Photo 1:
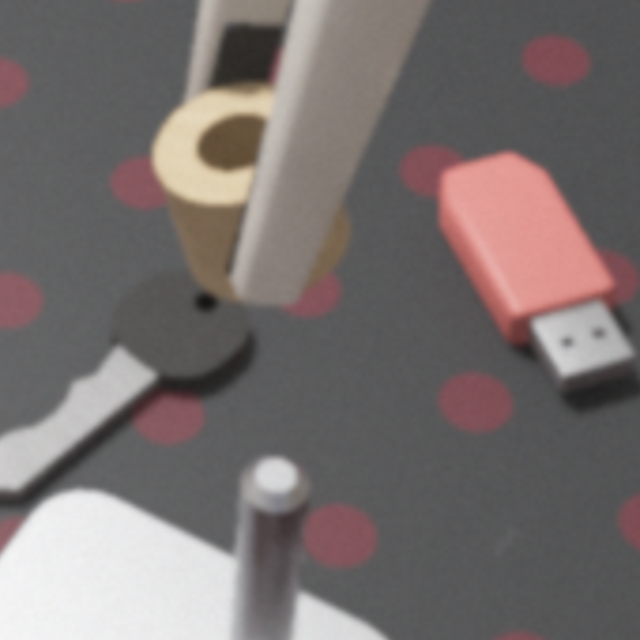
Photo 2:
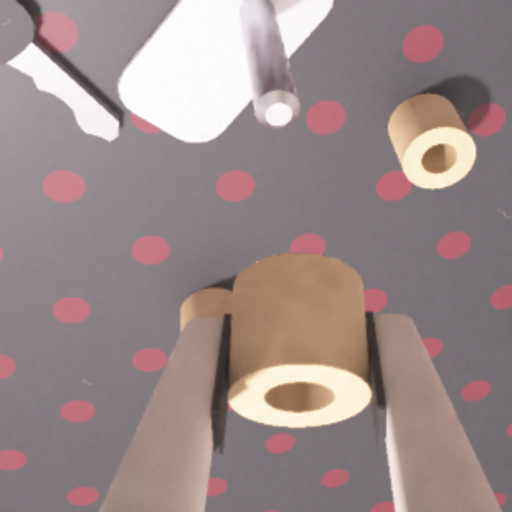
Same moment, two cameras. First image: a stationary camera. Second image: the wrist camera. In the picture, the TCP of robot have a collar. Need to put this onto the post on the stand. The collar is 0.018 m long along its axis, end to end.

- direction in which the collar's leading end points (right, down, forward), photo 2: [-0.02, -0.73, 0.68]
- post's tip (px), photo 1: (276,475)
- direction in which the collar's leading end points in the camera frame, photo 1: [0.29, 0.71, 0.64]
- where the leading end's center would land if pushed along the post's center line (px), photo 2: (267,127)
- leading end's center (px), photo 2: (298,287)
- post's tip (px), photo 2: (278,114)
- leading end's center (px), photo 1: (268,243)
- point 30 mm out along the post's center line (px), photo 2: (299,209)
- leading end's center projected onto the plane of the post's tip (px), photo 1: (251,464)
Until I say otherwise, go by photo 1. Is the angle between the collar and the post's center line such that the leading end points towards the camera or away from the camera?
towards
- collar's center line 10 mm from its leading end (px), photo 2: (298,347)
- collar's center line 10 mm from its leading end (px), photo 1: (250,186)
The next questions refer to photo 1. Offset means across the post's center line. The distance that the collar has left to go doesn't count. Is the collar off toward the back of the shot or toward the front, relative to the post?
Toward the back
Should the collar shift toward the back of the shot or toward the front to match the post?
Toward the front
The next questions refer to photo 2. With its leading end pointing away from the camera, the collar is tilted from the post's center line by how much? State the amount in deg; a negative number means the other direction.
-13
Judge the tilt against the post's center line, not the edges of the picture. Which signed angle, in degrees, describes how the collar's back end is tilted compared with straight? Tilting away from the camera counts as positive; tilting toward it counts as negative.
+13°
